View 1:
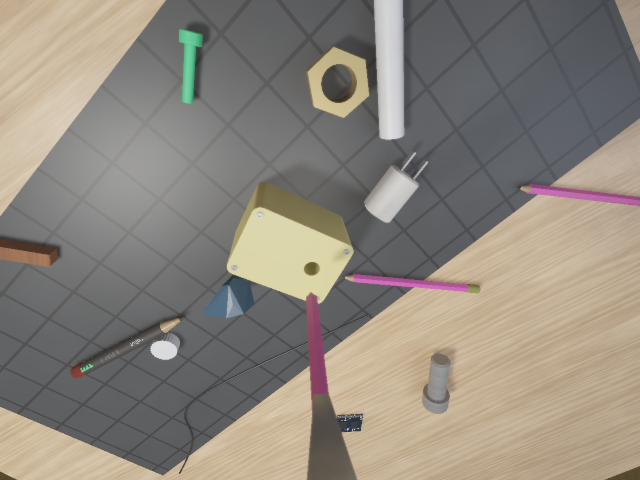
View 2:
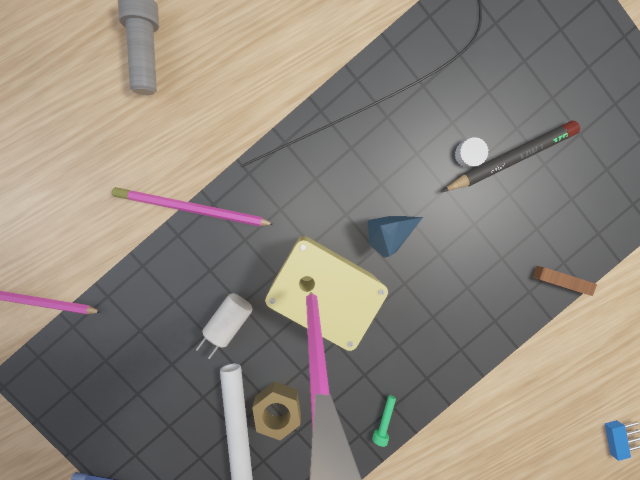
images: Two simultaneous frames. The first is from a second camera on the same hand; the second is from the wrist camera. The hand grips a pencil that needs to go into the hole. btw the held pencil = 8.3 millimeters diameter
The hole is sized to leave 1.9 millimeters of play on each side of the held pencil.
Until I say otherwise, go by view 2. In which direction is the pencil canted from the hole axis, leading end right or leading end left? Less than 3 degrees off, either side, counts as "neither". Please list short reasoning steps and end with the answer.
Leading end at (311,292)
50 mm back along its center line: (314,331)
If it were straight, that would be at (312,313)
The difference has a component of 1.9 px right
At about 1.86 px/mm, that's 1.9 / 1.86 = 1.0 mm
Its rear end leans asin(1.0 / 50) = 1° that way, so its leading end points left
Answer: neither

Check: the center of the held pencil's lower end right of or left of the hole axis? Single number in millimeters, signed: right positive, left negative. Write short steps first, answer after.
Leading end at (311,292), hole at (306,284)
Gap along the axis ≈ 28.9 mm
Pushed straight in, it lands at (310,283)
Its miss has a component of 3.5 px right
Scale that way ≈ 1.33 px/mm
Offset = 3.5 / 1.33 = 2.6 mm
Answer: 2.6

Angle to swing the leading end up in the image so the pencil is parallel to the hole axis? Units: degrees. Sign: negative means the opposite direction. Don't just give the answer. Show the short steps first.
Leading end at (311,292)
50 mm back along its center line: (314,331)
If it were straight, that would be at (312,313)
The difference has a component of 18.6 px down in the image
At about 1.82 px/mm, that's 18.6 / 1.82 = 10.2 mm
Its rear end leans asin(10.2 / 50) = 12° that way, so its leading end points up in the image
Answer: -12
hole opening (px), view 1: (311,268)
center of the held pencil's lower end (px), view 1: (311,292)
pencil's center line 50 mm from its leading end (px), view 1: (314,331)
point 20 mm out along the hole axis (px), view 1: (313,284)
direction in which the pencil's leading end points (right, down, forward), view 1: [-0.06, -0.28, 0.96]
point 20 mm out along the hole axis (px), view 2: (307,289)
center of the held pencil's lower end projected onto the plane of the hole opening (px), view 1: (308,269)

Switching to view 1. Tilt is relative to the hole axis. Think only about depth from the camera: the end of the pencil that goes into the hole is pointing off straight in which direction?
Away from the camera

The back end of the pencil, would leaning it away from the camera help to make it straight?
Yes

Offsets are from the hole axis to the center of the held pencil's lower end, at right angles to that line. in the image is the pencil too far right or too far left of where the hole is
too far left
